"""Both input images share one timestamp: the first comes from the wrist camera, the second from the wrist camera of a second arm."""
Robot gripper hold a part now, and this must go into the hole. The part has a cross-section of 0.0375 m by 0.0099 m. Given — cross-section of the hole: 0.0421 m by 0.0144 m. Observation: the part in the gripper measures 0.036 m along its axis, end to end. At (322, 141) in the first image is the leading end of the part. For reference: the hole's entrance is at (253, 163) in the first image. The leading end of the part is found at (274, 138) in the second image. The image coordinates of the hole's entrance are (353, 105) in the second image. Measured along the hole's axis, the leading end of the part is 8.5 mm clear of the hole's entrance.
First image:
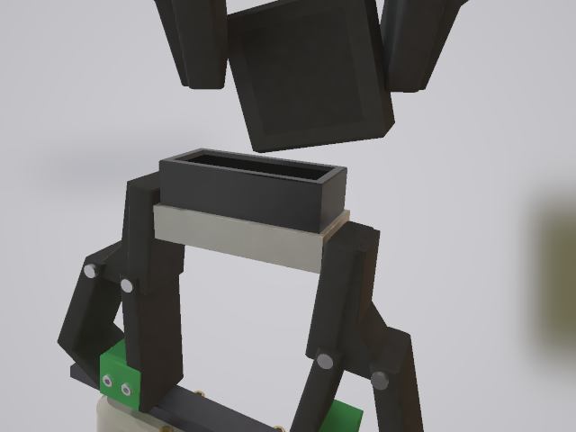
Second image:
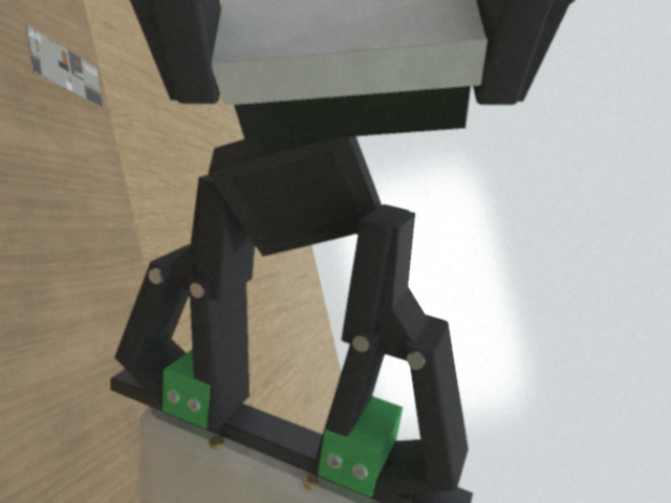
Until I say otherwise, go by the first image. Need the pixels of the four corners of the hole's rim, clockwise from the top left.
(177, 159), (204, 150), (330, 167), (313, 178)
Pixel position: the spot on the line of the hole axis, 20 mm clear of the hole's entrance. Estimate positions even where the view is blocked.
(254, 92)
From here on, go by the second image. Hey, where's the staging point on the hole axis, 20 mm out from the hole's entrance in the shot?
(358, 163)
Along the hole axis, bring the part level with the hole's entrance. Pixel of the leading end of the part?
(268, 112)
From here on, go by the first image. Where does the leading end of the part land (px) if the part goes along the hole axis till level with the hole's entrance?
(320, 172)
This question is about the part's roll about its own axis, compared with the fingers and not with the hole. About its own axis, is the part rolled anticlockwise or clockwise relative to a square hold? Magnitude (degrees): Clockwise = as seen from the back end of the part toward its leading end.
clockwise, 24 degrees
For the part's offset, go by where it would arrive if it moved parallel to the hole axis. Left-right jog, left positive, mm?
18.9 mm
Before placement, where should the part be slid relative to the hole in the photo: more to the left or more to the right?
It should be slid more to the left.
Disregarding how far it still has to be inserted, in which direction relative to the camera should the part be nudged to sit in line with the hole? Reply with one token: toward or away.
away
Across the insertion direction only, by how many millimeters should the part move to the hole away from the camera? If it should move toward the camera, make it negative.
+8.0 mm
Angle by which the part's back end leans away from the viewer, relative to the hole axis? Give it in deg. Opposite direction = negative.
-2
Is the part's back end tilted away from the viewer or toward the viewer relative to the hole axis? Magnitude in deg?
toward, 2 degrees
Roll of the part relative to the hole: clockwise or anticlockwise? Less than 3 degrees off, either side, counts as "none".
none
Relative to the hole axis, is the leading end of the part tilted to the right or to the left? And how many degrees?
right, 16 degrees
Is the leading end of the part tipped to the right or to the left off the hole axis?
right
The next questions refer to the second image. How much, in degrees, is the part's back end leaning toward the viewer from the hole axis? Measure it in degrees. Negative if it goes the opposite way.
10
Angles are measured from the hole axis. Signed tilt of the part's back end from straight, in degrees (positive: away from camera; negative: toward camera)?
-10°
